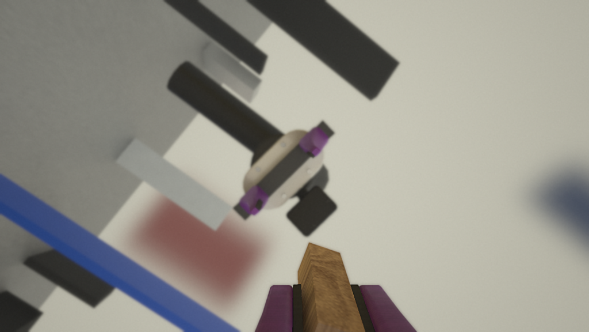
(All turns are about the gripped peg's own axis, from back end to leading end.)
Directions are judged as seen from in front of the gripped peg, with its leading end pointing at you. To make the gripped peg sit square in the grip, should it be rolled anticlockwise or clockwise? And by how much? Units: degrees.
19.7° clockwise

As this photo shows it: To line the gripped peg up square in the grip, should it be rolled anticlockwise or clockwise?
Anticlockwise

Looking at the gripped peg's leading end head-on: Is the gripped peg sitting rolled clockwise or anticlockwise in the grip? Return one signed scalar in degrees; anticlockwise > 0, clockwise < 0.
19.7

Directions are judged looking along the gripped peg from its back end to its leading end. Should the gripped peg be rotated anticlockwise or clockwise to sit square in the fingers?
Anticlockwise
